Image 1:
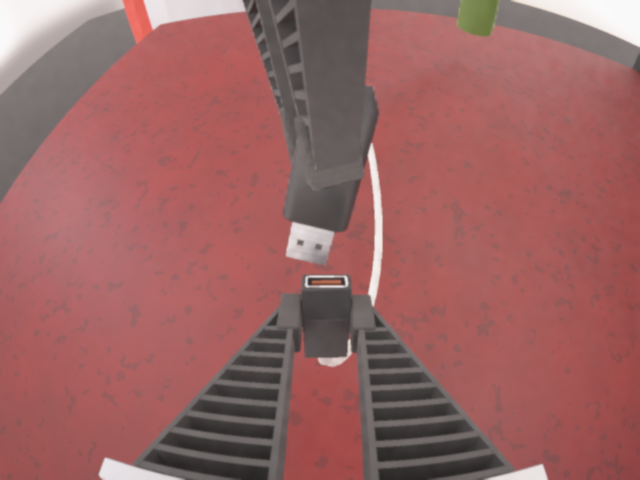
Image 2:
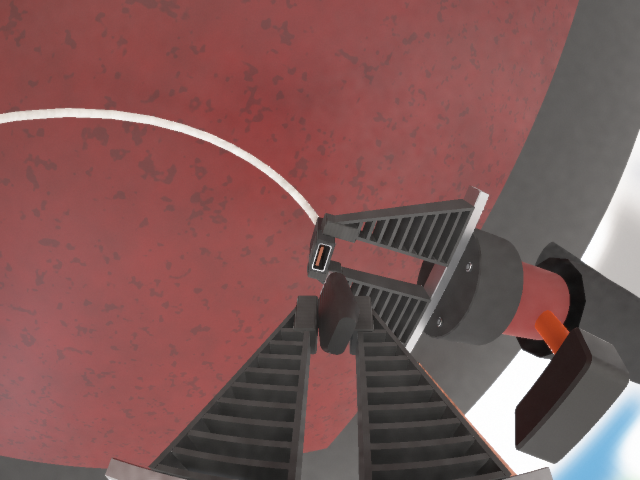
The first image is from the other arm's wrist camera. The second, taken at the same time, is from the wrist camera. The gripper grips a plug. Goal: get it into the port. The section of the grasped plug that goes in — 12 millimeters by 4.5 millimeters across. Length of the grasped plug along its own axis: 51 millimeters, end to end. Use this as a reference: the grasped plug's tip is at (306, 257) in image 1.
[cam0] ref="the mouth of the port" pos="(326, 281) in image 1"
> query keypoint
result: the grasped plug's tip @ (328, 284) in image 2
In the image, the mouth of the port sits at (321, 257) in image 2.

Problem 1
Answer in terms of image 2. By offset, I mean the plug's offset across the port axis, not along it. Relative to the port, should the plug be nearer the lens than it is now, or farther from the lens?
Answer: Nearer
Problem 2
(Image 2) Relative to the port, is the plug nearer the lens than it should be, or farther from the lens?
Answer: Farther
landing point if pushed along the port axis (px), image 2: (328, 271)
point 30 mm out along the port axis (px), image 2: (321, 290)
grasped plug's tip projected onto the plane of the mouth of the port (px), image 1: (307, 291)
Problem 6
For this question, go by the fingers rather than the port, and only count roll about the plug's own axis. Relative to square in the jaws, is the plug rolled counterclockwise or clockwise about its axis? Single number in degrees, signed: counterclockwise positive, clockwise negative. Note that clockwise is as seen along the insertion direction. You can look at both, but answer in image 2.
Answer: -21.1
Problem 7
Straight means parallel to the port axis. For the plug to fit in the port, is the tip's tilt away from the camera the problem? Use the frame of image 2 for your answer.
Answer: Yes
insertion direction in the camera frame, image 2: [0.00, -0.35, 0.94]
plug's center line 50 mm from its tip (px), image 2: (341, 334)
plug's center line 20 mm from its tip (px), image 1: (321, 195)
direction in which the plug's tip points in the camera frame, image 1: [-0.22, 0.87, 0.44]
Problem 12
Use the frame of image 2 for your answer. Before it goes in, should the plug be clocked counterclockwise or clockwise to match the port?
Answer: counterclockwise
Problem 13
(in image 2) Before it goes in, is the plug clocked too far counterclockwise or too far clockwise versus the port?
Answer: clockwise
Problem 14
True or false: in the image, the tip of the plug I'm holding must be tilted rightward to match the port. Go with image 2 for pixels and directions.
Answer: True
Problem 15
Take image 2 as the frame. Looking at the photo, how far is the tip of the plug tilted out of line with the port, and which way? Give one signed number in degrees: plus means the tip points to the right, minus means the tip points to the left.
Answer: -3.2°
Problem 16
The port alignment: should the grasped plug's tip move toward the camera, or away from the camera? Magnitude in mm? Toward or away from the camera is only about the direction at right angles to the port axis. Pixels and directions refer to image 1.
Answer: away, 5 mm
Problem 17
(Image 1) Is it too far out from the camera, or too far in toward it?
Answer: Too far in toward the camera, 5 mm.
